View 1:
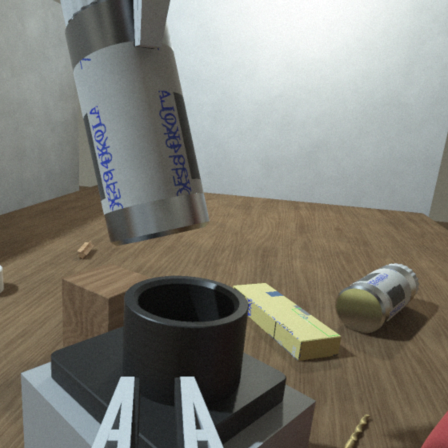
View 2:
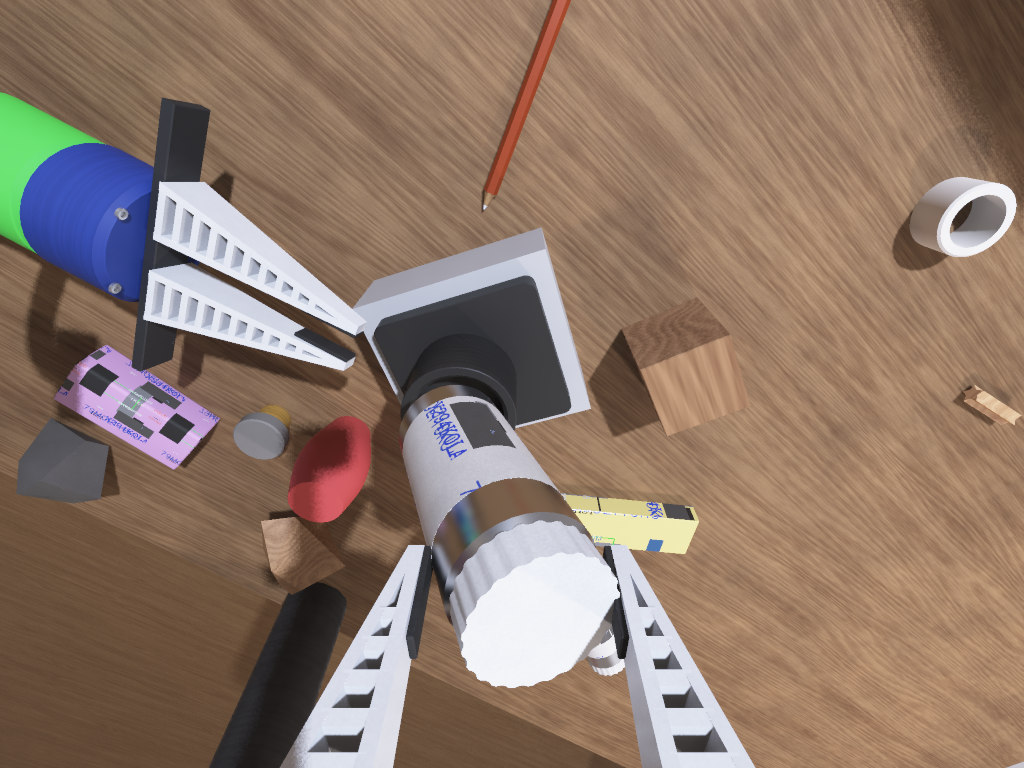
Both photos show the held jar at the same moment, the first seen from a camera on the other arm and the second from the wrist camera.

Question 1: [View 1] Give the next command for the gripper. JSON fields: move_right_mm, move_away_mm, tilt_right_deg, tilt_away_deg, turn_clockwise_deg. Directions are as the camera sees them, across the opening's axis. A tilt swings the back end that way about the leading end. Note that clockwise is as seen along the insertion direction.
{"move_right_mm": 12.6, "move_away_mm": 6.2, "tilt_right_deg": 16, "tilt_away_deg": -14, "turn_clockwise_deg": 0}

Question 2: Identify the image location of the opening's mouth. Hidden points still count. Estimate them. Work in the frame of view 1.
(186, 297)

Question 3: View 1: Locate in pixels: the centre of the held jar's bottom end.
(160, 236)

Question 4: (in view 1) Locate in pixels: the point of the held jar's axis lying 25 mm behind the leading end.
(148, 178)

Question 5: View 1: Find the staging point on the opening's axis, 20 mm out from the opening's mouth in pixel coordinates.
(189, 255)

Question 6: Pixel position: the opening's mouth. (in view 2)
(458, 418)

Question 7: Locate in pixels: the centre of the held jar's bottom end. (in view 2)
(450, 430)

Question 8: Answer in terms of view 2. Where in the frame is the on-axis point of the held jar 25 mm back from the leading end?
(464, 460)

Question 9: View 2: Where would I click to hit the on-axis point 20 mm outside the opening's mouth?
(454, 443)

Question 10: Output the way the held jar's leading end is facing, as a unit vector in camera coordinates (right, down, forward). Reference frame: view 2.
[-0.33, -0.36, 0.87]

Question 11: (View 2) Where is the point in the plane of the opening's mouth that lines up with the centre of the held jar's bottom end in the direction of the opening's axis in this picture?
(457, 393)

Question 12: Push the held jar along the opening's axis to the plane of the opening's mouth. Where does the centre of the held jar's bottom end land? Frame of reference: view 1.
(157, 301)

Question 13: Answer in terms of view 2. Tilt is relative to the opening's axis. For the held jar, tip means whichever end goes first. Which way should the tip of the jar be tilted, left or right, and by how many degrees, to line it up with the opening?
Right, 17.4 degrees

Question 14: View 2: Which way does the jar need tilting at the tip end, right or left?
Right
